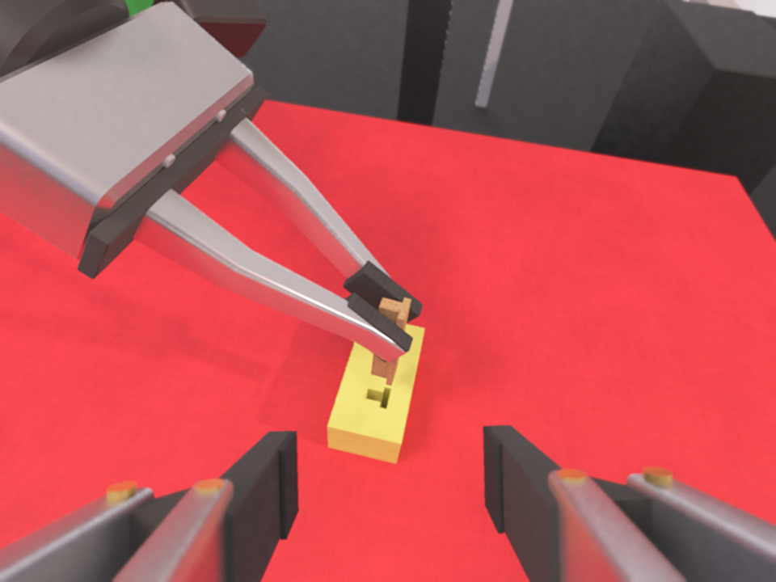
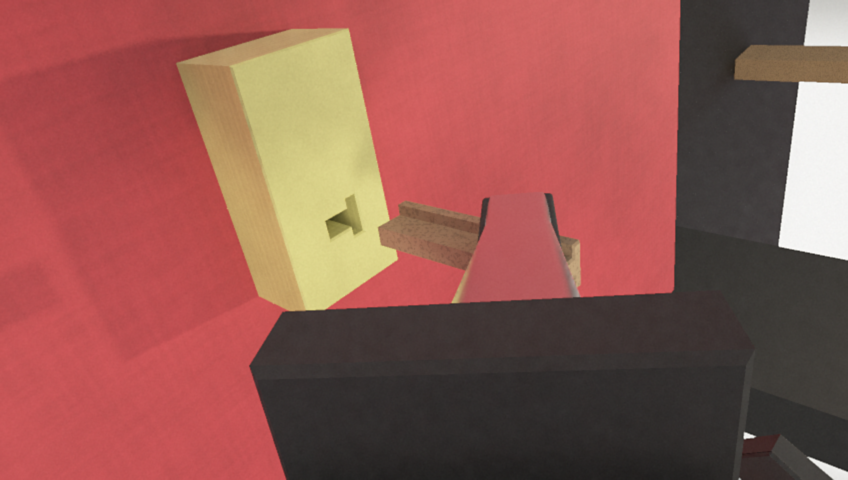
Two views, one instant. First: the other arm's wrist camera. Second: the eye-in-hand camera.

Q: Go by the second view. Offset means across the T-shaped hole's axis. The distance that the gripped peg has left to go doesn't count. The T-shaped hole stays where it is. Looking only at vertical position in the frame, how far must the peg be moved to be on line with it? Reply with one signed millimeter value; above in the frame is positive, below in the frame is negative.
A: -2 mm
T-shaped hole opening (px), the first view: (377, 395)
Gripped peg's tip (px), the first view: (383, 373)
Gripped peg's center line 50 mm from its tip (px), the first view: (392, 315)
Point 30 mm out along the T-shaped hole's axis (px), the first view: (381, 366)
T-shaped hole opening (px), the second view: (344, 221)
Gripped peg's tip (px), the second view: (392, 227)
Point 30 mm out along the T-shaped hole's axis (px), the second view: (414, 241)
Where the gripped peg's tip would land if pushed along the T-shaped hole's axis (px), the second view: (346, 214)
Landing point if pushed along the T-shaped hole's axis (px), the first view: (380, 392)
